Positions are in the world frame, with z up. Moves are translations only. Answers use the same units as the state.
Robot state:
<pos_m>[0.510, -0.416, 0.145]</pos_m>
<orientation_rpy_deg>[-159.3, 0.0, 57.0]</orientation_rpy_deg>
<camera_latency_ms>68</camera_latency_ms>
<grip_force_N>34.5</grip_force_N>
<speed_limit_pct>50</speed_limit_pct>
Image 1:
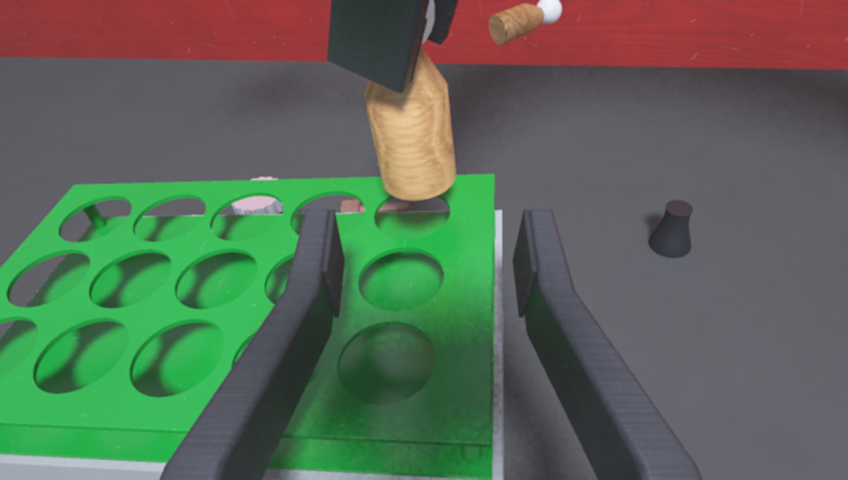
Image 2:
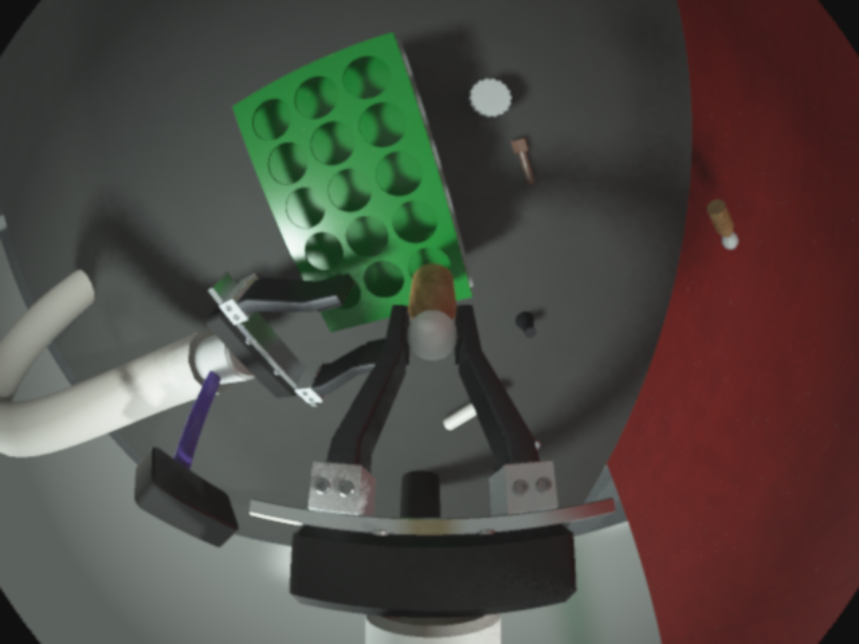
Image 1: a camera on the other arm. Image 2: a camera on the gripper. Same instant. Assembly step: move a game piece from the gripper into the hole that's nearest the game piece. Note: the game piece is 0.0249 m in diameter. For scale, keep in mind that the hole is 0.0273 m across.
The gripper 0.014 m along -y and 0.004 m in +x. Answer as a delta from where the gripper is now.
[0.004, -0.014, 0.000]
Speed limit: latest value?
50%
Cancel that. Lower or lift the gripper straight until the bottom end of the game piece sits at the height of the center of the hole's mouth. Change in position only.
[0.000, 0.000, -0.015]
